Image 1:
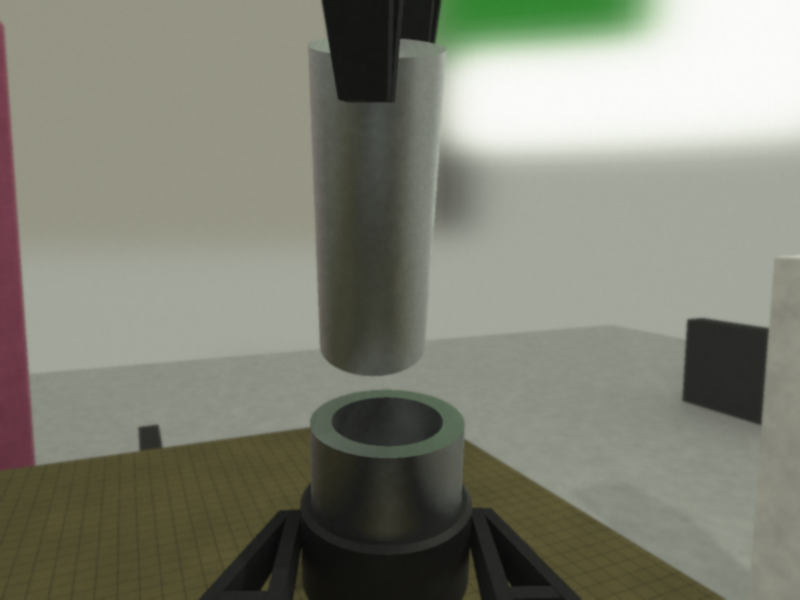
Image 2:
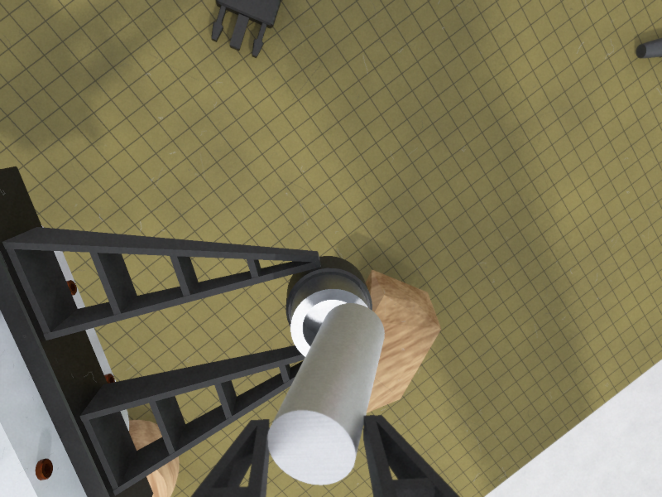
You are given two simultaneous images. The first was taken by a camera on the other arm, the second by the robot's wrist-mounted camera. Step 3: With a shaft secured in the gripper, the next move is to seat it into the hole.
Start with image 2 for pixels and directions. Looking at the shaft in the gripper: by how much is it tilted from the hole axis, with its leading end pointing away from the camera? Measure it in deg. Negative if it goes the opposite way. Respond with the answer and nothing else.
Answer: -1.4

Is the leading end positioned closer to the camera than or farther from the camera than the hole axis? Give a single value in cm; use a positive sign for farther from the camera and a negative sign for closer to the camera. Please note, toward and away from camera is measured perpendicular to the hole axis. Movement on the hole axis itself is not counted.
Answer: -0.22

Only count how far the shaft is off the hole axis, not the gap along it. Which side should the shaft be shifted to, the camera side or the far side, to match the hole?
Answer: The far side, 2.2 mm.

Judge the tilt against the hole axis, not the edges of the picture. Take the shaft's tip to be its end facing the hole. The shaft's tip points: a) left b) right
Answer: b

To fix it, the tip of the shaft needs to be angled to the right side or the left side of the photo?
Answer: It needs to be angled to the left side.

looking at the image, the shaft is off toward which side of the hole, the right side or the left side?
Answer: the right side
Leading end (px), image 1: (372, 343)
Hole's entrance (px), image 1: (387, 419)
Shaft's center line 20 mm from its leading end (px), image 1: (374, 206)
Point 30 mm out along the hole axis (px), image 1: (390, 190)
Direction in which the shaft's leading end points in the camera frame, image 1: [-0.04, 0.86, 0.51]
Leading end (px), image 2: (353, 331)
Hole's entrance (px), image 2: (332, 327)
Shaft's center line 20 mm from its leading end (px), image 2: (334, 382)
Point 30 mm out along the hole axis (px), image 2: (342, 395)
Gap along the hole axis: 0.90 cm
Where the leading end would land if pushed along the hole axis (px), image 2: (349, 315)
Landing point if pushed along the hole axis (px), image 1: (372, 404)
